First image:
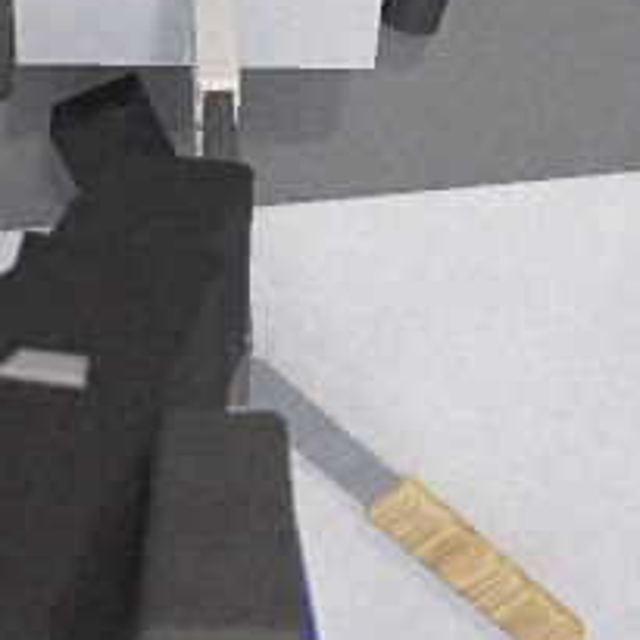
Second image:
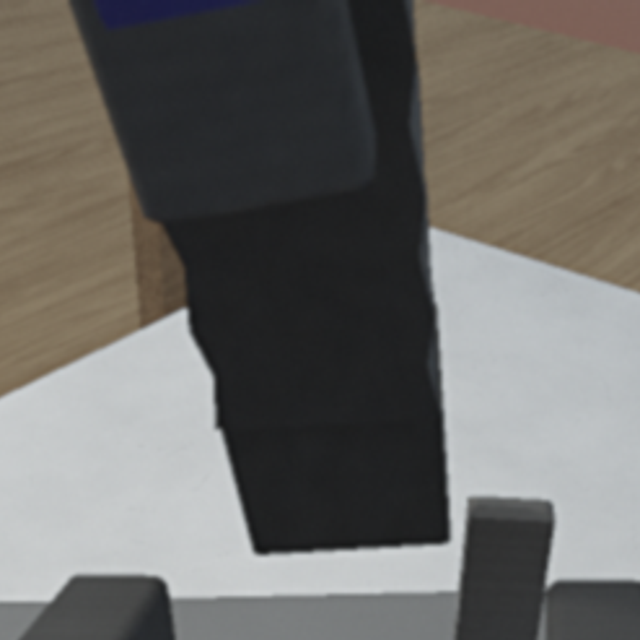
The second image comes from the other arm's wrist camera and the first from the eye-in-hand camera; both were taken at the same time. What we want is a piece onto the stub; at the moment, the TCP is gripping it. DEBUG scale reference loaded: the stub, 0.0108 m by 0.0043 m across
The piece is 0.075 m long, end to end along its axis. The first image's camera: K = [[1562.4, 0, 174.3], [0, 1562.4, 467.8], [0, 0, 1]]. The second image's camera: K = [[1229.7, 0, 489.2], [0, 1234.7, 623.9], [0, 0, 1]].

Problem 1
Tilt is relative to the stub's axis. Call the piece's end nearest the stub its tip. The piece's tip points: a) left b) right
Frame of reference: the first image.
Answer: b
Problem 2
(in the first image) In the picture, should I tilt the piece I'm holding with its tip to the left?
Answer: Yes
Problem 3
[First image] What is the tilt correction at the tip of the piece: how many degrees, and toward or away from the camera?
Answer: 8° toward the camera
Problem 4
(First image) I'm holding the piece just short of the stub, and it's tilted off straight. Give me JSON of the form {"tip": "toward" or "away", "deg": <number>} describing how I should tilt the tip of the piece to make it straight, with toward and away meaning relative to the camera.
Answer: {"tip": "toward", "deg": 8}
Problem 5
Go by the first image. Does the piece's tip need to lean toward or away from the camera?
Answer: It needs to lean toward the camera.
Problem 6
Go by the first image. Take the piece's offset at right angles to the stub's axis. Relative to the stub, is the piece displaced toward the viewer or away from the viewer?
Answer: Toward the viewer
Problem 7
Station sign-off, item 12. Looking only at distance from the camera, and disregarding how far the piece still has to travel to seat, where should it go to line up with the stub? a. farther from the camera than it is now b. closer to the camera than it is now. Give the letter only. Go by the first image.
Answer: a
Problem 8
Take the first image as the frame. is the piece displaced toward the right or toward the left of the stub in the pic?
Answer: toward the left
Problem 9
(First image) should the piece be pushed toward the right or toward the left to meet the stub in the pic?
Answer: toward the right
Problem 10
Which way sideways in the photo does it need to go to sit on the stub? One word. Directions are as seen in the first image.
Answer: right
